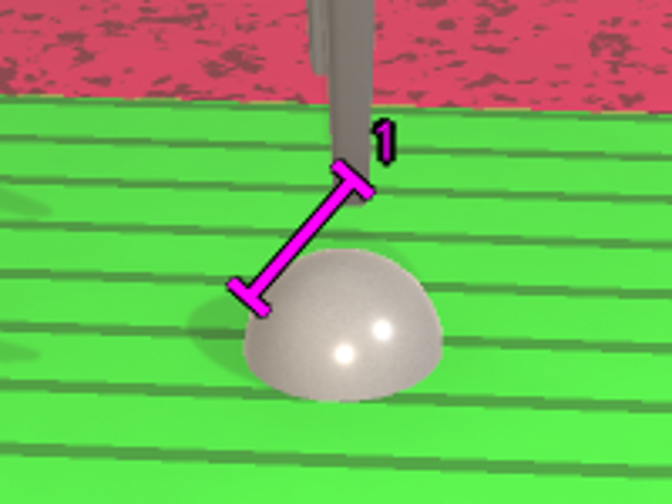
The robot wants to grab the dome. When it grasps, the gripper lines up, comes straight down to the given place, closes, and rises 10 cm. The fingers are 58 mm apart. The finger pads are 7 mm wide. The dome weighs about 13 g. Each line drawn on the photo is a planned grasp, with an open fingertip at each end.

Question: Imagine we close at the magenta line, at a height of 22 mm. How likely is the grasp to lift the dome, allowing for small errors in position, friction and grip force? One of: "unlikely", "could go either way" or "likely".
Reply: unlikely
